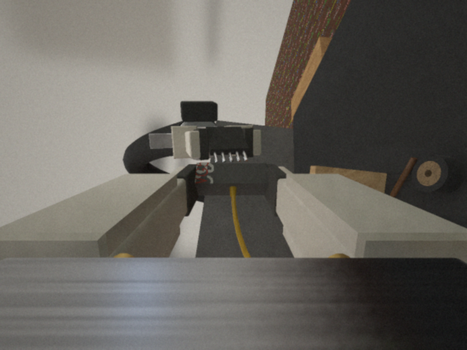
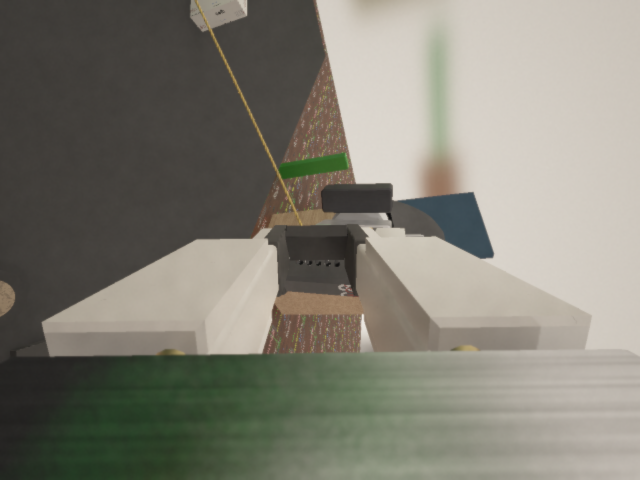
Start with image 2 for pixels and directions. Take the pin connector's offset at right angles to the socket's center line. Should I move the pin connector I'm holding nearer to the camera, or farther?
I should move it farther.
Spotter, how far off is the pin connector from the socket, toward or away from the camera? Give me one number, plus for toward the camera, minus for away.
+2.2 mm
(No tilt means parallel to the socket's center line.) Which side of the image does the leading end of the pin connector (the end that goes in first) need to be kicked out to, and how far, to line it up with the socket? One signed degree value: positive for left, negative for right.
-8.8°
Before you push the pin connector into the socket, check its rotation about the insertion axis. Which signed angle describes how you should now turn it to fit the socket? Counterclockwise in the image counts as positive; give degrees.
-10.4°
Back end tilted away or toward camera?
toward
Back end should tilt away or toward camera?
away
